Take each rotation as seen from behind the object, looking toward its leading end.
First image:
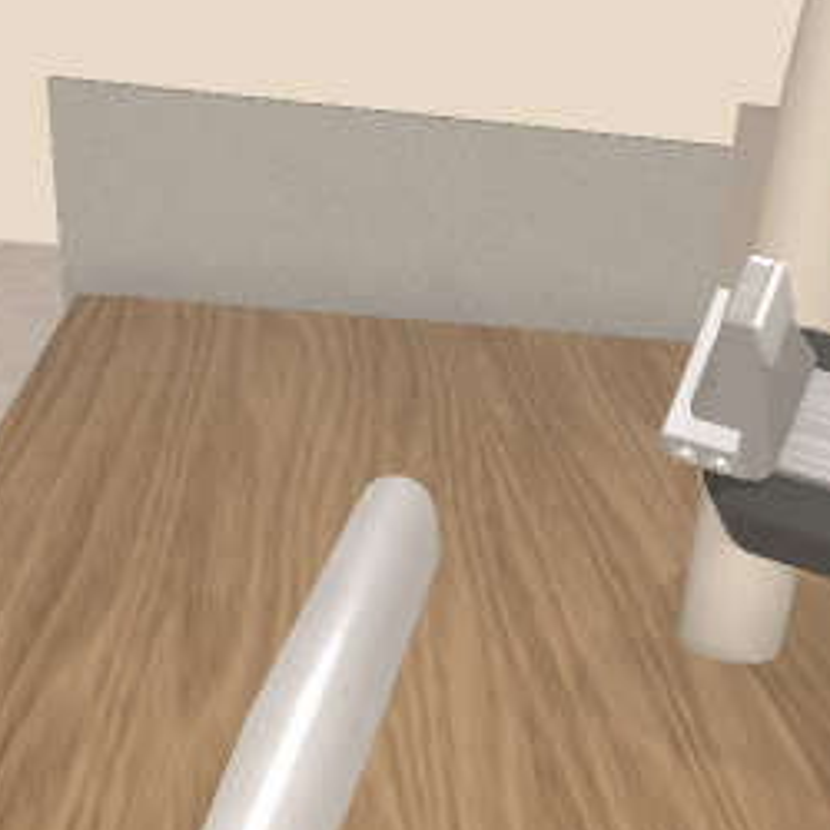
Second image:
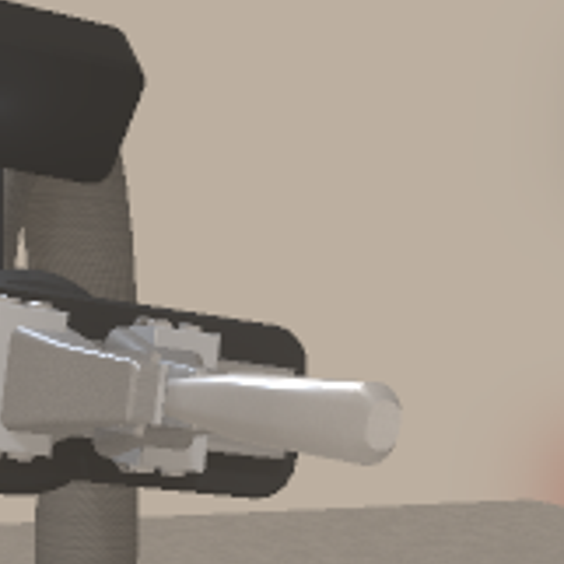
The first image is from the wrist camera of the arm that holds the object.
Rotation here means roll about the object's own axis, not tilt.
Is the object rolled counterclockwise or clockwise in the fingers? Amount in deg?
Counterclockwise, 5 deg
